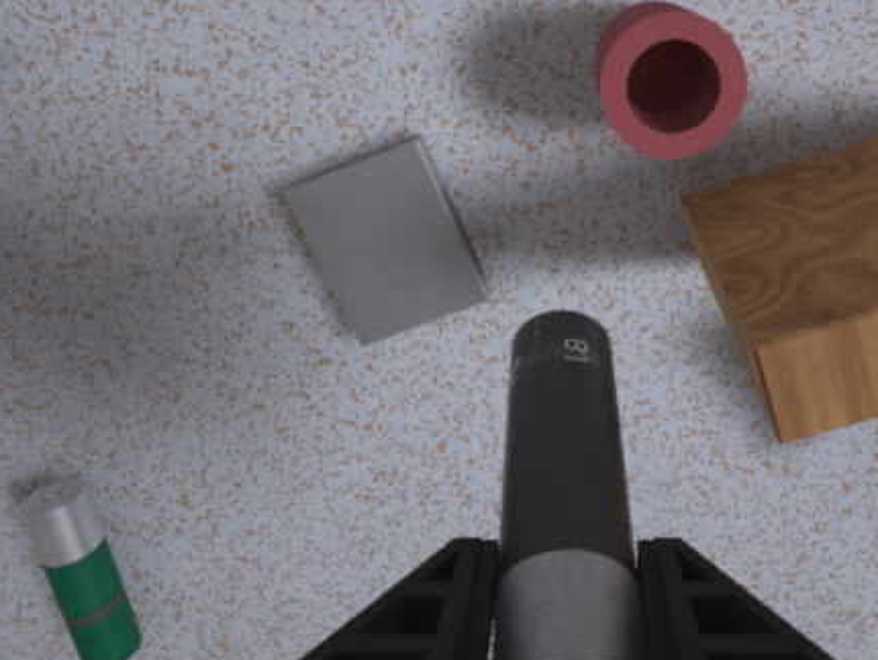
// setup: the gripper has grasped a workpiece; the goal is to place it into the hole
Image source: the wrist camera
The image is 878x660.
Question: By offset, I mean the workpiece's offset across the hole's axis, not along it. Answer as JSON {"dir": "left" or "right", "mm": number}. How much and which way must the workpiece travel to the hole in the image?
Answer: {"dir": "right", "mm": 26.8}
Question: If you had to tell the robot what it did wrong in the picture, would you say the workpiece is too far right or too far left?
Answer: I'd say it's too far left.
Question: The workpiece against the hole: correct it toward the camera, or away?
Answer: toward the camera
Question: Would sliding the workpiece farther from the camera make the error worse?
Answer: Yes
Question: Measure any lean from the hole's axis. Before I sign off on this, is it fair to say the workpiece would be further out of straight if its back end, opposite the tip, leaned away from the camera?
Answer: Yes
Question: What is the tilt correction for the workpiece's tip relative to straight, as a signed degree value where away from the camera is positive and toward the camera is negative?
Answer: +10.8°
